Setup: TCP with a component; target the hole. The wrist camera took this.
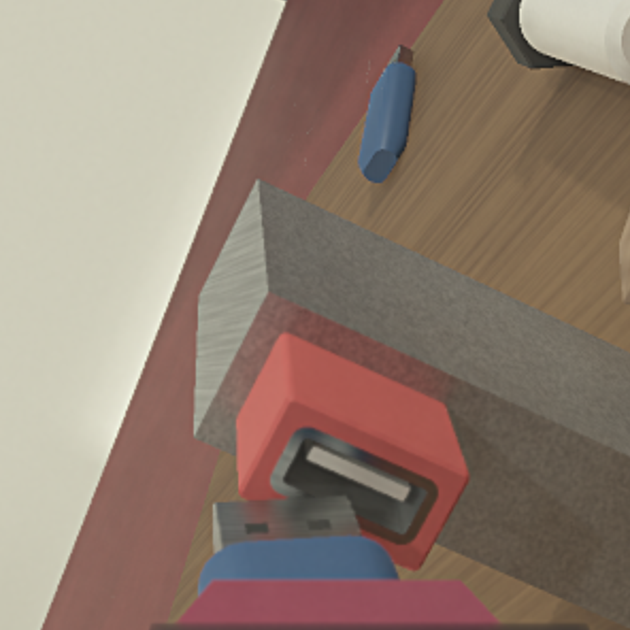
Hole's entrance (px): (354, 486)
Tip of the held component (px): (281, 521)
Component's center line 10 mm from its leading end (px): (293, 574)
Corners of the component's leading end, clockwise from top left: (212, 501), (348, 493), (348, 540), (213, 548)
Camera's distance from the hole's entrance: 15.0 cm
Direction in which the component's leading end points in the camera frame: [-0.13, -0.26, 0.96]
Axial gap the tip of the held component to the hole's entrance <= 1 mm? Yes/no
Yes
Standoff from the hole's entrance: 0.6 mm
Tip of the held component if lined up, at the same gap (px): (355, 489)
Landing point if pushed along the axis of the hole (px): (280, 518)
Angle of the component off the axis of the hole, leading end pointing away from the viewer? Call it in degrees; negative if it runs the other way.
-1
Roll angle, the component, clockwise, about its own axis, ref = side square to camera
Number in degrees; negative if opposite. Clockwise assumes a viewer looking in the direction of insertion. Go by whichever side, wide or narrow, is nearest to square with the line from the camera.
12
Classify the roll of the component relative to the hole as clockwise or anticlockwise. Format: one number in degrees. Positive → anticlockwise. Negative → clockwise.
27
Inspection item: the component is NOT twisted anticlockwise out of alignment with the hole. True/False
False
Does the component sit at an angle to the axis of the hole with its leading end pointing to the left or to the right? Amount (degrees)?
Left, 4 degrees
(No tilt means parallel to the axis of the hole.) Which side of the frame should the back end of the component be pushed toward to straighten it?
Left
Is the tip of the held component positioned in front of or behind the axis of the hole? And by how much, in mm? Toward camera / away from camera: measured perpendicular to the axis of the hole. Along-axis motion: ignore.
Behind, 2.1 mm
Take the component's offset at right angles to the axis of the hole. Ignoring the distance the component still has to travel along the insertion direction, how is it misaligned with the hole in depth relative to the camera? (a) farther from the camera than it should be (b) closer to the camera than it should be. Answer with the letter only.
a
